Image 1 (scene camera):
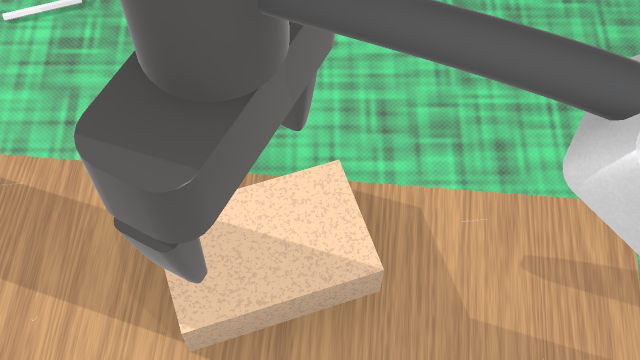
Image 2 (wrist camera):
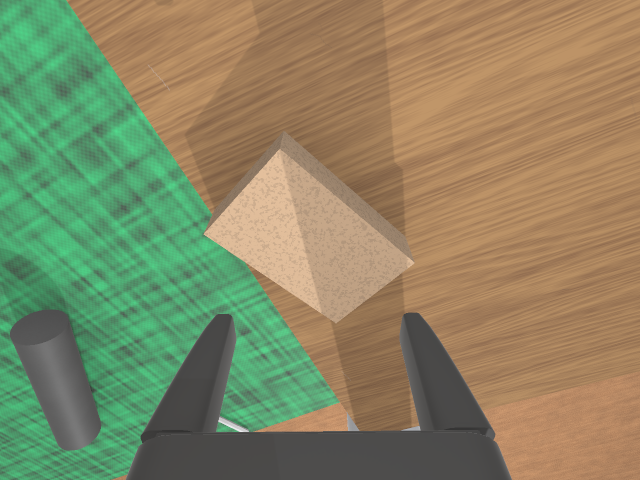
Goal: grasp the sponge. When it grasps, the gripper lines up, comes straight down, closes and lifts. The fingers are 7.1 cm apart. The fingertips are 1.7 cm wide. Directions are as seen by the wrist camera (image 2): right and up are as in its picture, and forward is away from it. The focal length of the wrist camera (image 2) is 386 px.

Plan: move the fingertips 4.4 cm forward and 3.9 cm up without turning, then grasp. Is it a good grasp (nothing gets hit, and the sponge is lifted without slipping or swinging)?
No

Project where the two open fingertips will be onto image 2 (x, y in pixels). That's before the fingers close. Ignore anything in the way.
(253, 236) and (384, 236)

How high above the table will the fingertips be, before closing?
1.5 cm

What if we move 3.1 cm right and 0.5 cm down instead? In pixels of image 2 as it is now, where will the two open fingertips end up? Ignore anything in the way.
(307, 338) and (473, 337)

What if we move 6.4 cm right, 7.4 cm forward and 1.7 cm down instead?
(364, 327) and (478, 326)
